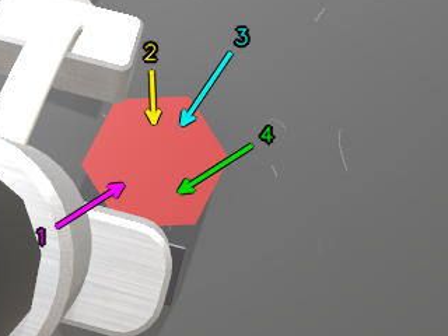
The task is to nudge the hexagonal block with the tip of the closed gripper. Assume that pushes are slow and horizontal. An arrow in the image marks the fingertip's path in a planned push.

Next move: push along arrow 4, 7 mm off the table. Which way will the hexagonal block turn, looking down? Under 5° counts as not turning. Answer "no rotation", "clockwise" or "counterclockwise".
clockwise
